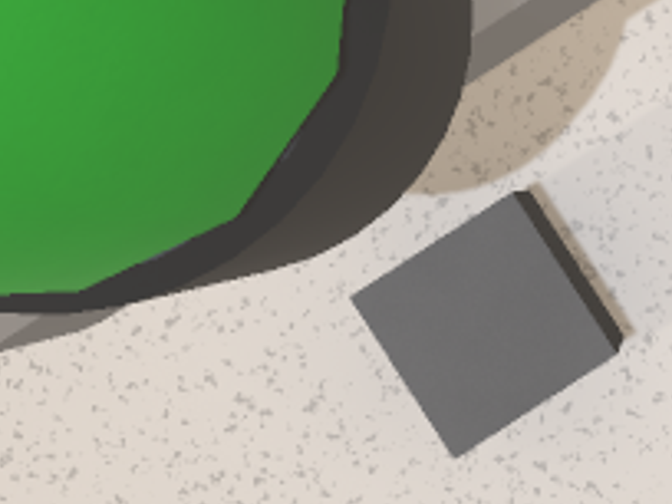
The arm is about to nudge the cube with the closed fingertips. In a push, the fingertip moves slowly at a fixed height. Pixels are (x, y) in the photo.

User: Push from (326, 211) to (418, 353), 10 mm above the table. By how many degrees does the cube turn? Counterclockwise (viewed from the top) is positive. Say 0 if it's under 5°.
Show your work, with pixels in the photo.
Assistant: In the photo, it goes mostly down.
The center of mass is at (493, 318). Projected to the push's height, it's at (498, 314).
The push's line passes left of the center of mass.
Pushing down, left of the center of mass, turns it counterclockwise.
Answer: 39
